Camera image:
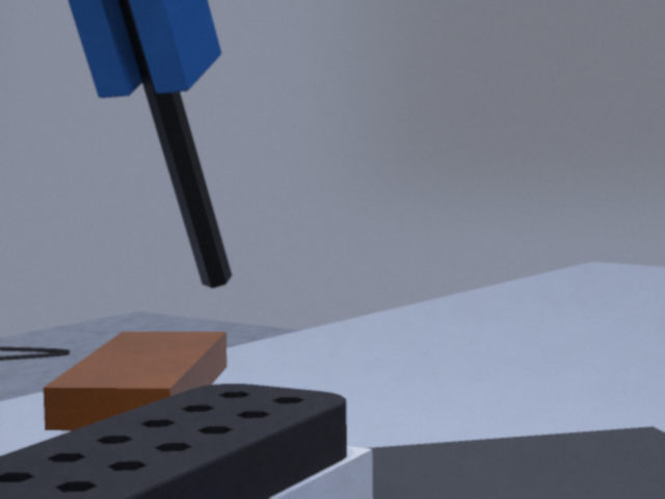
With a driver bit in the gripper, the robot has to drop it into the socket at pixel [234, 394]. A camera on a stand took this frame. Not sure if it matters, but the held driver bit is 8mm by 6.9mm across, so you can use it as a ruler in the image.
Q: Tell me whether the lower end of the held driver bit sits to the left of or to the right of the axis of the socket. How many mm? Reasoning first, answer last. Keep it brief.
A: Lower end at (217, 281), socket at (234, 394)
Gap along the axis ≈ 31.1 mm
Pushed straight in, it lands at (220, 401)
Its miss has a component of 14.1 px left
Scale that way ≈ 3.85 px/mm
Offset = 14.1 / 3.85 = 3.7 mm
Answer: Left, 3.7 mm

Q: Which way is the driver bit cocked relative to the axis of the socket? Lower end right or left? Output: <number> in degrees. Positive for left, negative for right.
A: -13

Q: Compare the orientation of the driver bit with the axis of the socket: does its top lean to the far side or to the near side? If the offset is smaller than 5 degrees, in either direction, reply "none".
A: Near side

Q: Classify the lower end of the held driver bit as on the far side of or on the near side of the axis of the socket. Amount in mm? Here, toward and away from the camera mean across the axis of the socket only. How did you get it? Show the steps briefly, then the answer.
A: Lower end at (217, 281), socket at (234, 394)
Gap along the axis ≈ 31.1 mm
Pushed straight in, it lands at (220, 401)
Its miss has a component of 5.8 px to the near side
Scale that way ≈ 0.83 px/mm
Offset = 5.8 / 0.83 = 7.0 mm
Answer: Near side, 7.0 mm

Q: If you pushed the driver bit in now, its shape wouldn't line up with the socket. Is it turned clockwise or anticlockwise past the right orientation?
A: It's turned anticlockwise past it.

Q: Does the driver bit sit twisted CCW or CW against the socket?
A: It sits twisted 8° CCW.
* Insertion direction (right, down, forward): [0.01, 0.99, 0.11]
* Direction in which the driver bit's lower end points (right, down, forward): [0.21, 0.86, 0.46]
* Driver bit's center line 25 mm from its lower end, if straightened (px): (215, 183)
